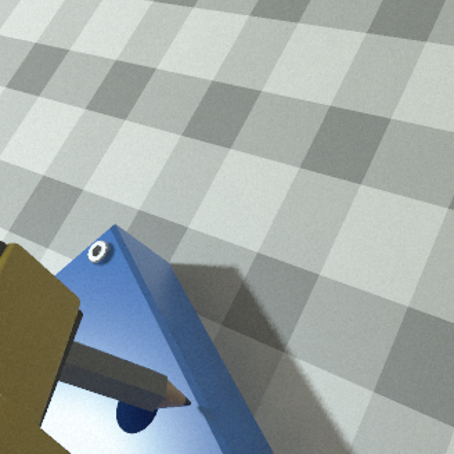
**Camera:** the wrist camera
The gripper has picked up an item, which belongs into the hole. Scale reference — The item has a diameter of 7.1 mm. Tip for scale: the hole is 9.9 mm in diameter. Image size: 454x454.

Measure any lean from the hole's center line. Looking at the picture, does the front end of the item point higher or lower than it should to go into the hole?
higher
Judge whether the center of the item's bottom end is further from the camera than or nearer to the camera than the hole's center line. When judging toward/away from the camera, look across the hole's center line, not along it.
Nearer
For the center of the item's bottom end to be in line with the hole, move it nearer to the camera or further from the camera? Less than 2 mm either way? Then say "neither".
Further
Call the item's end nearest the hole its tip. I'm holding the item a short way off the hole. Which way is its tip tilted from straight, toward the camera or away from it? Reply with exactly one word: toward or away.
toward
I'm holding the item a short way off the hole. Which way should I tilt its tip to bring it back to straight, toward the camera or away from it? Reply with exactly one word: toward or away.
away
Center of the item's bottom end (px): (189, 403)
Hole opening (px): (137, 406)
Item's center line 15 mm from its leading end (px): (131, 383)
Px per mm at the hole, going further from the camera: 4.1
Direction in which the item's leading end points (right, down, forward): [0.59, 0.50, 0.63]
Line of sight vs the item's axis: 45.2°
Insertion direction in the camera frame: [0.43, 0.58, 0.69]
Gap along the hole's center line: 1.4 mm
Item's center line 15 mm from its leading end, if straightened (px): (144, 378)
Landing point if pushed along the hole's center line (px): (193, 405)
